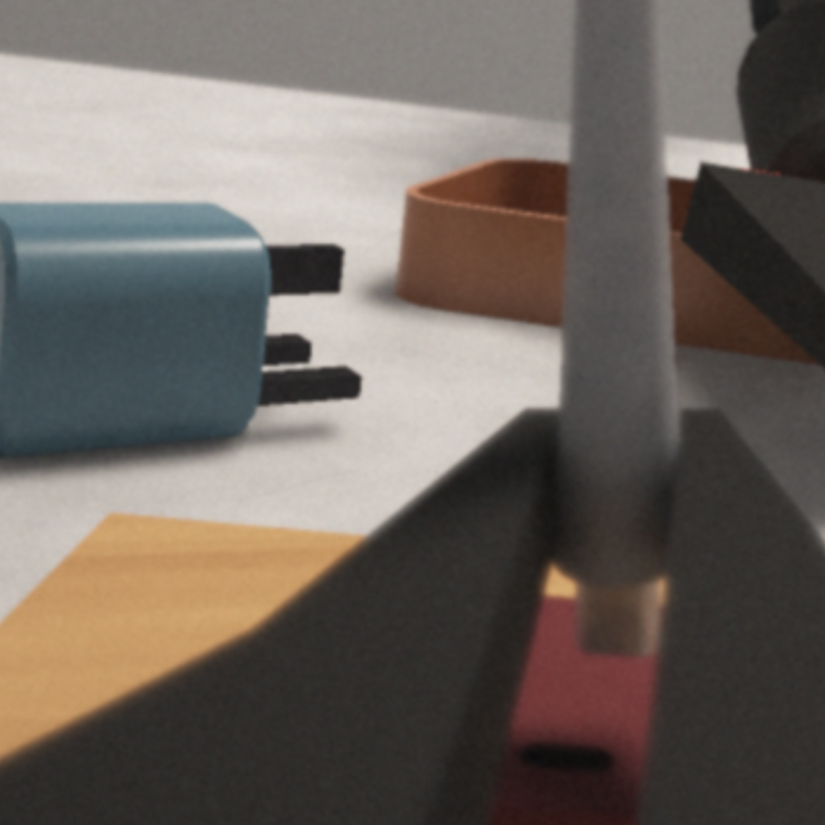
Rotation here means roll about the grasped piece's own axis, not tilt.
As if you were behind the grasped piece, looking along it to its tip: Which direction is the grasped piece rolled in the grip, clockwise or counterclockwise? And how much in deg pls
Clockwise, 4.7°
